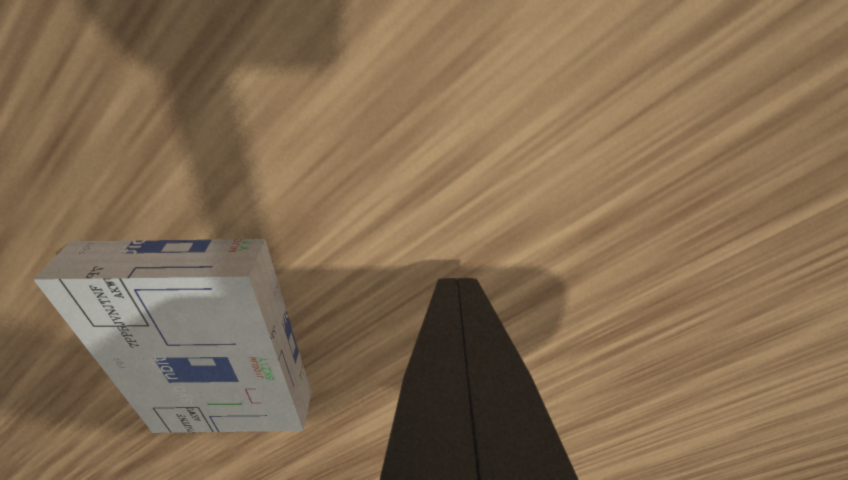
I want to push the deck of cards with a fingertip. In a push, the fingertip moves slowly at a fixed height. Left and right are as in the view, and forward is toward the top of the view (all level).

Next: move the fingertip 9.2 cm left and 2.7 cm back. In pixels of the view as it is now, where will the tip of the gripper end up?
[172, 343]

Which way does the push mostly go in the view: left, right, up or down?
left

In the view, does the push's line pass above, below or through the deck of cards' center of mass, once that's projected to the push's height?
Above it

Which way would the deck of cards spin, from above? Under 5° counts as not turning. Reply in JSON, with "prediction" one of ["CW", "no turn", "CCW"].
{"prediction": "CCW"}
